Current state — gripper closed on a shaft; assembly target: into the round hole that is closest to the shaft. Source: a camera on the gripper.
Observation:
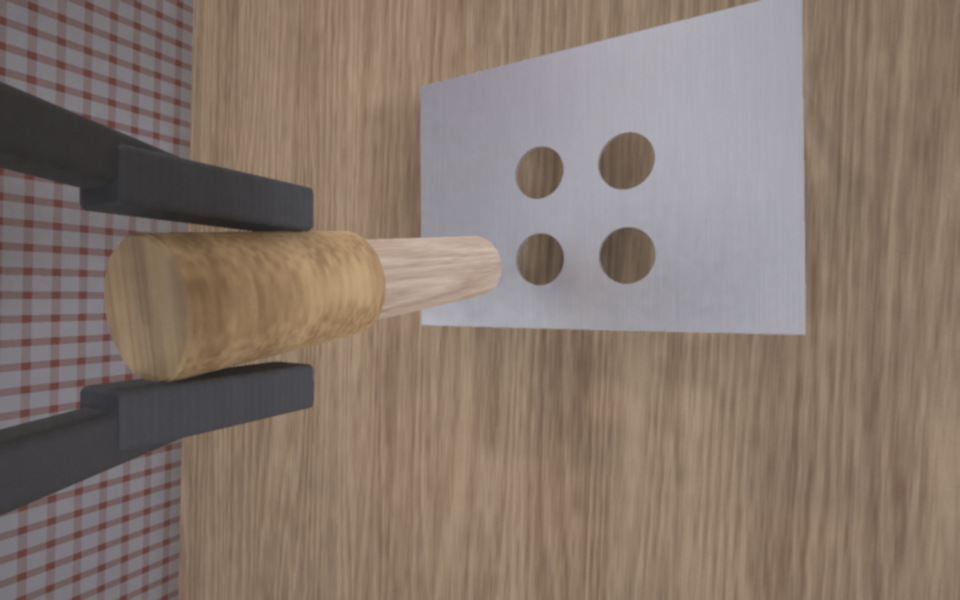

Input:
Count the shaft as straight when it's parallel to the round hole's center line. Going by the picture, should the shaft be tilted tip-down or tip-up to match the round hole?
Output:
tip-down
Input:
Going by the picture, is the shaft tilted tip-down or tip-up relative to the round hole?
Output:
tip-up
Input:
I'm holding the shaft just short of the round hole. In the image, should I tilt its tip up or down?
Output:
Down
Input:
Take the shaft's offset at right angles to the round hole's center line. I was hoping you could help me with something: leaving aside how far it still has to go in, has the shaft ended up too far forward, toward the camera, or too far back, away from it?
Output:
back
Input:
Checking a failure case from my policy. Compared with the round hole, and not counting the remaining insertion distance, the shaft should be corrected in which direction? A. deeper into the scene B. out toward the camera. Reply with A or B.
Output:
B
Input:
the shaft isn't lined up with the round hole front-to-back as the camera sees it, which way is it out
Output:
back, away from the camera
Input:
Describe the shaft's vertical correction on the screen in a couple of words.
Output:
Move it up
